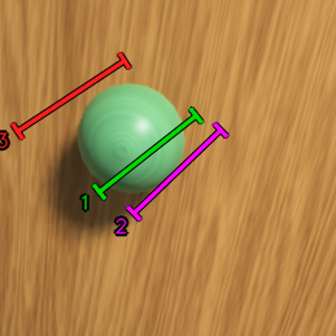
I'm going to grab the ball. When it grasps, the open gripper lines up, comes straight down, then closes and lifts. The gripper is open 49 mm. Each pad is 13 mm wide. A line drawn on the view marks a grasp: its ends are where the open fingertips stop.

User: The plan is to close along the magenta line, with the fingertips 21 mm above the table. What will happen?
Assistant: It slips out as the fingers close.
